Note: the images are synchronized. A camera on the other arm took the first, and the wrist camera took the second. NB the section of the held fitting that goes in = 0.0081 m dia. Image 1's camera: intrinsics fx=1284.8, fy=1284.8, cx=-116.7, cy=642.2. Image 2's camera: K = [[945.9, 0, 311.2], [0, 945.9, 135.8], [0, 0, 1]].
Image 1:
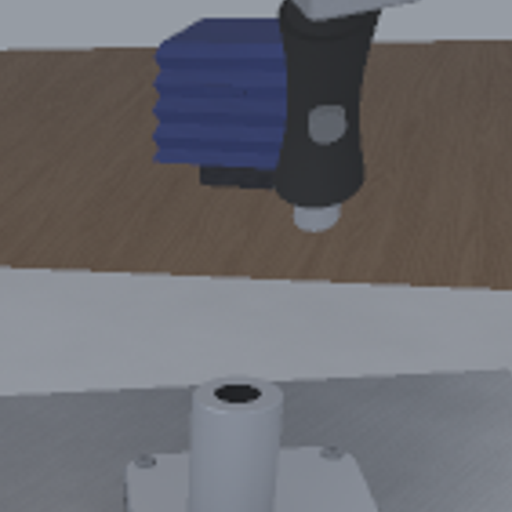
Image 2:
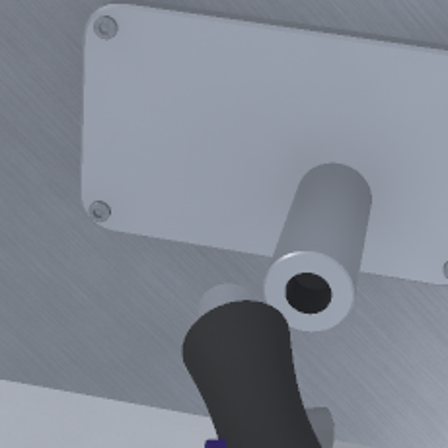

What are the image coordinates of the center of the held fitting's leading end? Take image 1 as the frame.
(316, 216)
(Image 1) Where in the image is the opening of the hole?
(237, 393)
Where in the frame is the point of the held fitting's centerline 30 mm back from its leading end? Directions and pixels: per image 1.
(325, 75)
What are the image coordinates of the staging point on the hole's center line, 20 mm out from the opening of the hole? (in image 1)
(244, 292)
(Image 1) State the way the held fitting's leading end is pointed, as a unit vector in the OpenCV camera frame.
[0.23, 0.50, 0.84]
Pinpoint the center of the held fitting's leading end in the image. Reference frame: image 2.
(224, 304)
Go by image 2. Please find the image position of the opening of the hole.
(308, 293)
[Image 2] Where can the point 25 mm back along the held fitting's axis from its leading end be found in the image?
(262, 427)
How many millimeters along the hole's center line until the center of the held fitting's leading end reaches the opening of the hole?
29.8 mm
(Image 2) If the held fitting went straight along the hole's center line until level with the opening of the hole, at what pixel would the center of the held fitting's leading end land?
(260, 218)
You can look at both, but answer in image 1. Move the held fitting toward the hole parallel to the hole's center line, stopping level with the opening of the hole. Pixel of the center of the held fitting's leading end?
(301, 368)
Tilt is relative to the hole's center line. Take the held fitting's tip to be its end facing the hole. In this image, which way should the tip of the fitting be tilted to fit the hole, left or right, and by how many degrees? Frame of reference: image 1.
Left, 2 degrees
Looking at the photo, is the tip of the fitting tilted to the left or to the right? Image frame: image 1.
To the right.
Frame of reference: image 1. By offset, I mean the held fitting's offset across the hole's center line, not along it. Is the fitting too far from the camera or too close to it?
Too far from the camera, by 12.5 mm.
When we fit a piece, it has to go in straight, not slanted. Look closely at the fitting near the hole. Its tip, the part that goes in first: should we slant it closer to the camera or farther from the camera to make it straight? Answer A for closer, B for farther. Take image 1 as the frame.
A
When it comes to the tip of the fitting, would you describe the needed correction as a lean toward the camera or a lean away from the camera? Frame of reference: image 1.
Toward
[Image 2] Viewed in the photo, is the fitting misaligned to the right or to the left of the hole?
Left
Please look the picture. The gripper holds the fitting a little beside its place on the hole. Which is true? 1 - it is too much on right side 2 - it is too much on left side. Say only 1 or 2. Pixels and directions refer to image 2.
2
